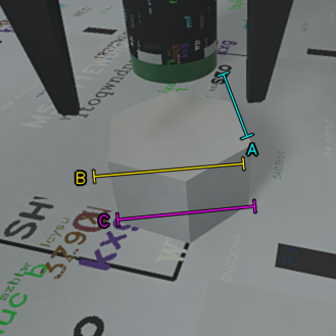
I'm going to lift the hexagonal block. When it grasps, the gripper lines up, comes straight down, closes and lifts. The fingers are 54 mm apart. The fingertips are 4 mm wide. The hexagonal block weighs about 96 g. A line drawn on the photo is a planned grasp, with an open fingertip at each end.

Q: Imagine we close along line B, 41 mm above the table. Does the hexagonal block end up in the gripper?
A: No
